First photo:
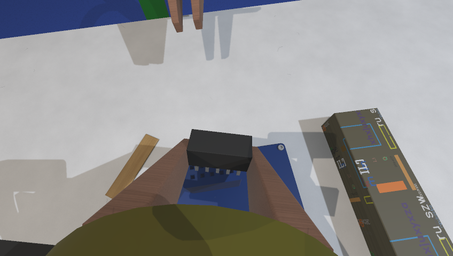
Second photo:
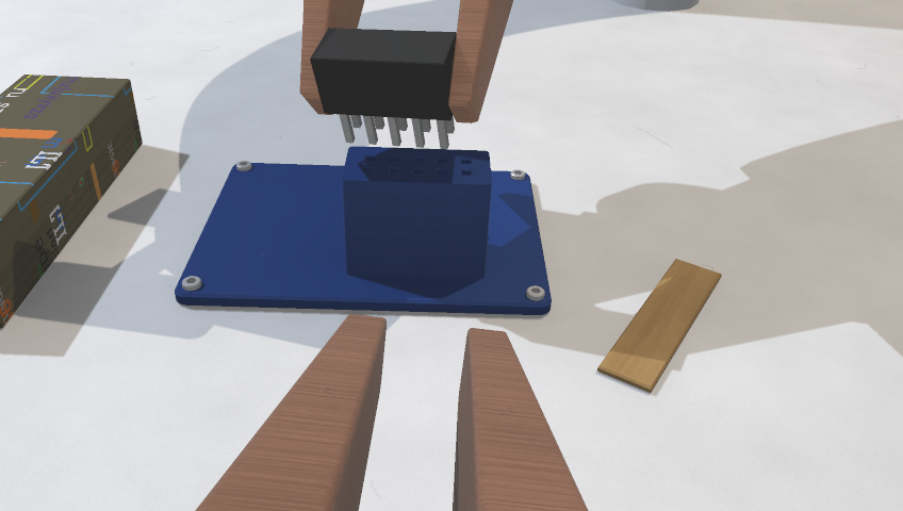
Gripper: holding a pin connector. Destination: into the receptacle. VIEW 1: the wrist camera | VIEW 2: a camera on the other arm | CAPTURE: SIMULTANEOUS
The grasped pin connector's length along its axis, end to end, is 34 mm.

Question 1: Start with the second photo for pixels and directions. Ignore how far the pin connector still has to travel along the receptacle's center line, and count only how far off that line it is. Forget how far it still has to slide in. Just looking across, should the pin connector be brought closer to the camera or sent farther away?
closer

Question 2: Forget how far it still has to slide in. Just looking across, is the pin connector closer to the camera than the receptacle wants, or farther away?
farther away

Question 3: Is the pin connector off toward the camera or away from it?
away

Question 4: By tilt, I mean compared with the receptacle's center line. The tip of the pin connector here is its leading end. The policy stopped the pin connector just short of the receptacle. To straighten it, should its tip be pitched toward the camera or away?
Its tip should be pitched toward the camera.

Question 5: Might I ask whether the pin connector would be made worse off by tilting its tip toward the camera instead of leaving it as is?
No

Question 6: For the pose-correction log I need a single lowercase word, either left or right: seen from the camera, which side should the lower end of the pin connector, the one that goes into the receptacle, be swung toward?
left

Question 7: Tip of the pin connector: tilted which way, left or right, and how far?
8° to the right

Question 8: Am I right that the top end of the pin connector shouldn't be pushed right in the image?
No

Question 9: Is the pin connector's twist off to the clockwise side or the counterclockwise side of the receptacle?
clockwise

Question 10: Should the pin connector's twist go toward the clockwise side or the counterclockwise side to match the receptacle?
counterclockwise

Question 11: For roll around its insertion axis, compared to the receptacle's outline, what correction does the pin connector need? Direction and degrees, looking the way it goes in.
Counterclockwise 13°

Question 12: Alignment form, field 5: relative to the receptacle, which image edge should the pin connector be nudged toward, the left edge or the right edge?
Right edge

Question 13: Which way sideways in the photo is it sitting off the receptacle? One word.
left
